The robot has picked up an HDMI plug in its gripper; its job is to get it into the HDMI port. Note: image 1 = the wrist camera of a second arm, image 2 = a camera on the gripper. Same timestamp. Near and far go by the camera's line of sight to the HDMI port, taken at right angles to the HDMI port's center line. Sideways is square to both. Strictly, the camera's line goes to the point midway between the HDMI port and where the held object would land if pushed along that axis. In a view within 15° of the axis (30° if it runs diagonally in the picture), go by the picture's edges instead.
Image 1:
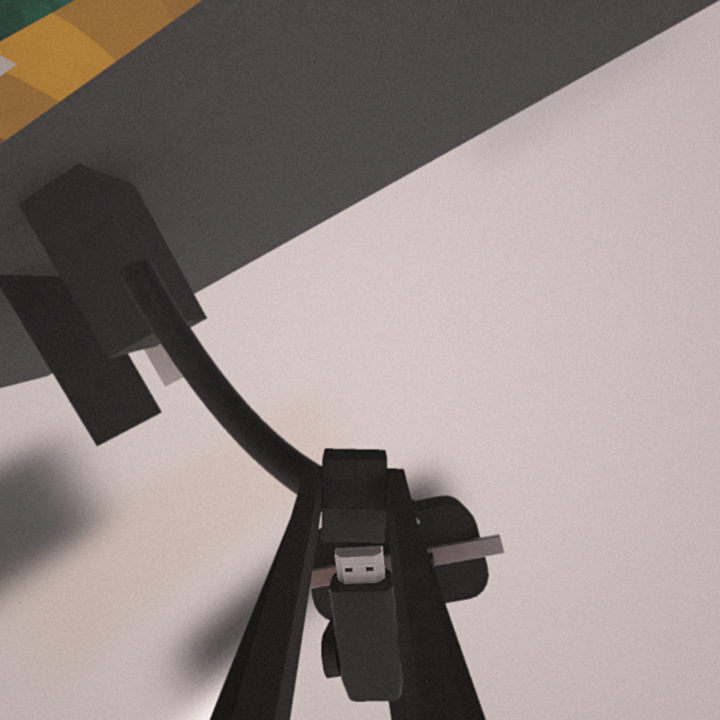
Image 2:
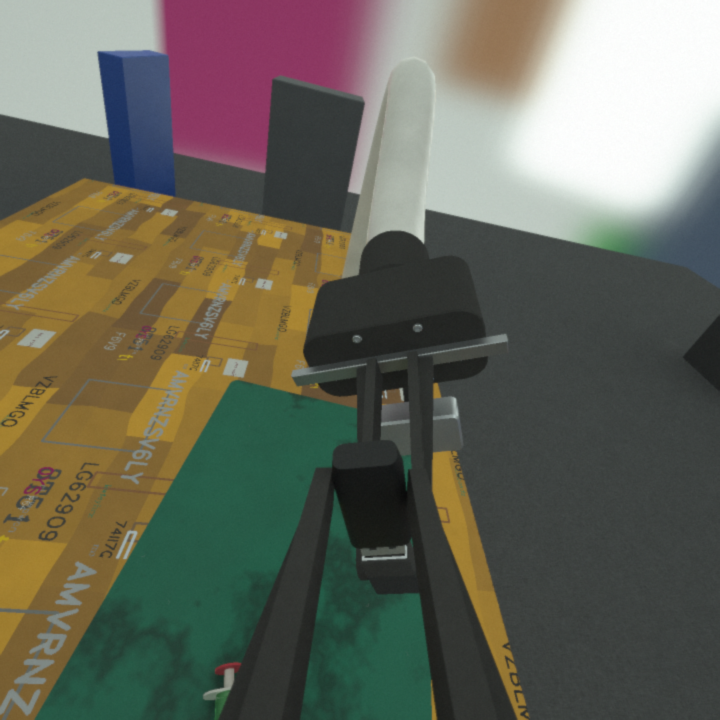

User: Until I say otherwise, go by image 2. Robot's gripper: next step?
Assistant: Swing the HDMI plug's rear end 6.8° left and 3.2° away from the camera, pivoting on its leading end. Roll it 4.8° clockwise, as seen from its rear end. Shift the HDMI plug 3.7 mm away from the camera. Then push it straight in.
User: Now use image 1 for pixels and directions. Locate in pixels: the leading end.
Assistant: [358, 551]
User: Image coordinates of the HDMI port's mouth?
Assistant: [353, 534]
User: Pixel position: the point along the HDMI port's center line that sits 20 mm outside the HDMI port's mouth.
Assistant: [351, 597]
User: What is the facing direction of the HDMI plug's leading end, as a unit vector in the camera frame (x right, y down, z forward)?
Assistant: [-0.11, -0.98, -0.15]
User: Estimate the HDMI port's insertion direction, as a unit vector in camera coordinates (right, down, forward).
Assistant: [0.02, -0.99, -0.15]
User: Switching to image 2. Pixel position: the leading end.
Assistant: [383, 548]
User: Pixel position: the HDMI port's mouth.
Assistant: [384, 550]
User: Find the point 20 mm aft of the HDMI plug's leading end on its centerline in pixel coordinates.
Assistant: [376, 513]
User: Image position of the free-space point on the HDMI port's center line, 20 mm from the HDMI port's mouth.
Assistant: [369, 518]
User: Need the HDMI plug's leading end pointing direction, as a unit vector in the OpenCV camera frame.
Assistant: [0.14, 0.79, 0.59]
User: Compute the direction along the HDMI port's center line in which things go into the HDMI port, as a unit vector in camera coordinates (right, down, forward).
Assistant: [0.27, 0.78, 0.57]
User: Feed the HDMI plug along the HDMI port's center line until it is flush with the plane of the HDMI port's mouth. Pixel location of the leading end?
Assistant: [388, 559]
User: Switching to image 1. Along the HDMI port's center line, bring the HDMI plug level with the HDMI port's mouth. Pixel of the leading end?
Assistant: [358, 527]
